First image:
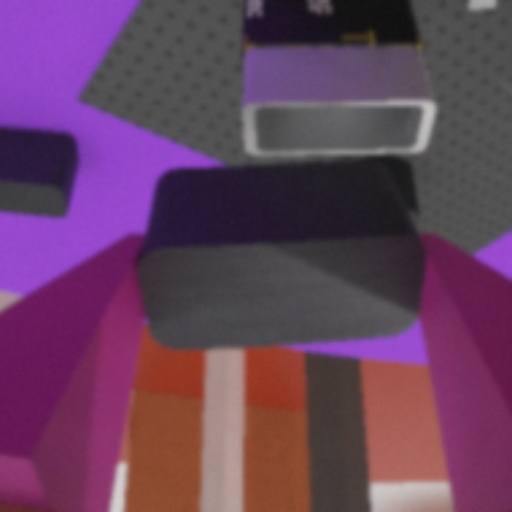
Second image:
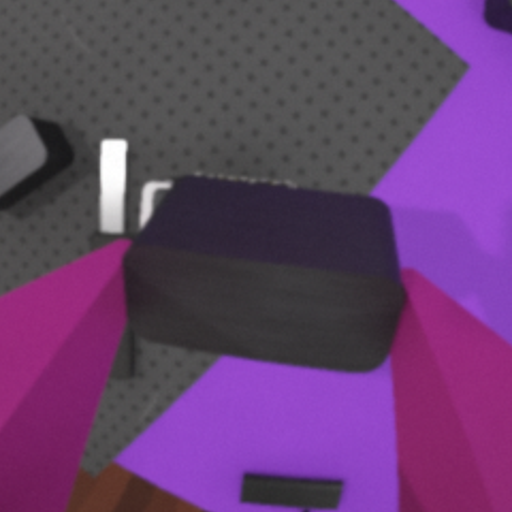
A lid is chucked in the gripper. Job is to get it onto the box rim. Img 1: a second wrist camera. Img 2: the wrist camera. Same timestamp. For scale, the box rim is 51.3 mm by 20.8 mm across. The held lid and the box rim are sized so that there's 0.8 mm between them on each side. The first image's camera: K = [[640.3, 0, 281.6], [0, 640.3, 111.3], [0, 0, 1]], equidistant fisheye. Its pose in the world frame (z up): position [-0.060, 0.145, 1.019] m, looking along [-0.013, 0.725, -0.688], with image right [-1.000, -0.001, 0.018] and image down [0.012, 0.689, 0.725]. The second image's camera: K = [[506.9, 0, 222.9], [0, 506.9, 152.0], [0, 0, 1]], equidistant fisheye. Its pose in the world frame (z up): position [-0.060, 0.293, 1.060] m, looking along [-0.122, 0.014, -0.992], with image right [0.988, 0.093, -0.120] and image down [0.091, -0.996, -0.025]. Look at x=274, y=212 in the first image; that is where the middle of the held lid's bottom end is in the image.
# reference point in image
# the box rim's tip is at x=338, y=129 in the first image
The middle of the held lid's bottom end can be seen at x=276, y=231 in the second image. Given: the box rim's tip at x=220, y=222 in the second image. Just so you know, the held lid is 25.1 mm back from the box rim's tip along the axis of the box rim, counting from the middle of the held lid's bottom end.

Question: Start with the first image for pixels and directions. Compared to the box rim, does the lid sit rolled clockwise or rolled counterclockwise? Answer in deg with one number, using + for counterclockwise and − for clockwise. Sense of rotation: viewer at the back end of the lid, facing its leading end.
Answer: 0
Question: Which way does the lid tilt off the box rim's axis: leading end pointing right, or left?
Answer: left
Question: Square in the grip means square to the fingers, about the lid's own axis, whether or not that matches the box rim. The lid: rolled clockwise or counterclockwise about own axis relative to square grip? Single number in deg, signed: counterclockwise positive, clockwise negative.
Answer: 1
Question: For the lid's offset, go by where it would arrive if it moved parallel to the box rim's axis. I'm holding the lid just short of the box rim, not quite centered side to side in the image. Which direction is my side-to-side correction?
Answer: Rightward.
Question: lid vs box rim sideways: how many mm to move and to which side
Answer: 17.9 mm, right
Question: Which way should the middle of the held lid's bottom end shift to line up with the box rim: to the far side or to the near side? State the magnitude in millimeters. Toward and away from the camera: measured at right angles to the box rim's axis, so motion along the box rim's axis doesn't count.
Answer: near side, 1.2 mm
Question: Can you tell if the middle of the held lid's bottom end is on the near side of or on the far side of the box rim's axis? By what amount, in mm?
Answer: far side, 1.2 mm
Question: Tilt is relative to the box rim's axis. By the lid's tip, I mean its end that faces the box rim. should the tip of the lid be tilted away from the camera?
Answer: no
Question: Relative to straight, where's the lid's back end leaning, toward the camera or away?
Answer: It's leaning toward the camera.
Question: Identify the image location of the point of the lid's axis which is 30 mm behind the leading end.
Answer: x=284, y=286
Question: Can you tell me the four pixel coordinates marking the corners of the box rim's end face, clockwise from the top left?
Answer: x=242, y=103, x=437, y=101, x=424, y=152, x=245, y=155
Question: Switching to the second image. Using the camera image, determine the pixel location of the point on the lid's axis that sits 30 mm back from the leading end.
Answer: x=259, y=304
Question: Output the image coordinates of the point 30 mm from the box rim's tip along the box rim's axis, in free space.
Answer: x=205, y=236
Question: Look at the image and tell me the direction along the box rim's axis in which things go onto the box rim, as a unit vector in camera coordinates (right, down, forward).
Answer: [0.12, 0.03, 0.99]
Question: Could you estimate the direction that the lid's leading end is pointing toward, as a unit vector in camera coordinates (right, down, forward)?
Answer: [0.21, -0.38, 0.90]
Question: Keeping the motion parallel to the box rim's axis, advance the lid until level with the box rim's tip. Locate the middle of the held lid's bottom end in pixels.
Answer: x=277, y=221
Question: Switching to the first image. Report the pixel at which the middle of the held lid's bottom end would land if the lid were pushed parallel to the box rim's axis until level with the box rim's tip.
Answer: x=273, y=135
